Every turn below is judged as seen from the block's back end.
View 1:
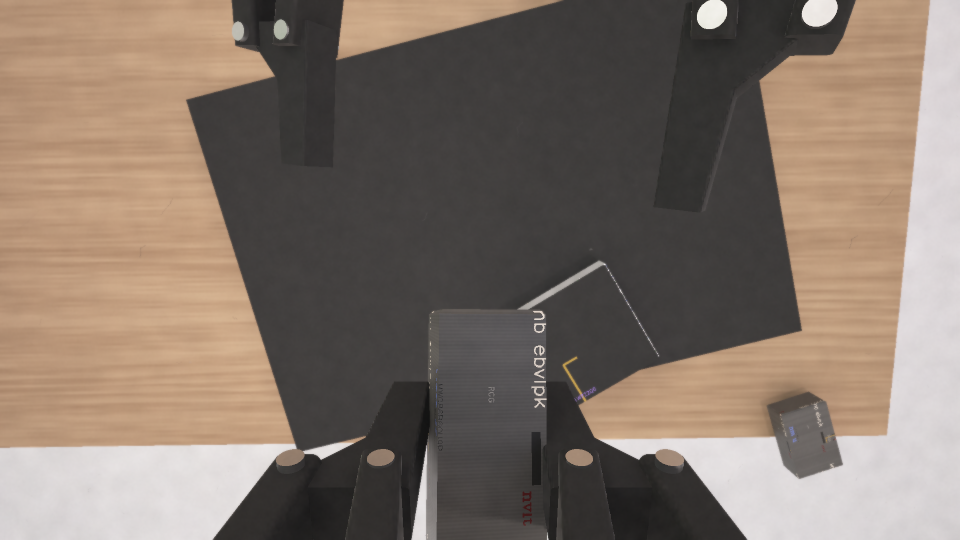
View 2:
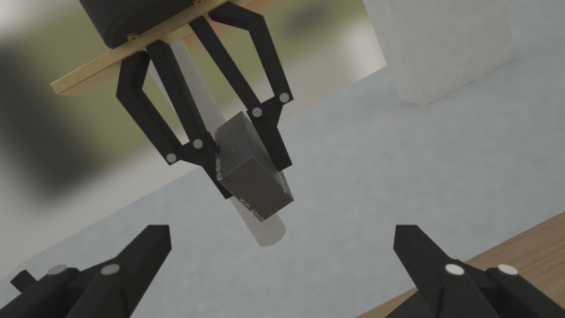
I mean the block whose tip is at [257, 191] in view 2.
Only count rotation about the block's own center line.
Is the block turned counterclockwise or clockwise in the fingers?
Clockwise
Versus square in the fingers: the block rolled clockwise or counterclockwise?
Clockwise
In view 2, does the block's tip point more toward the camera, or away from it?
Toward
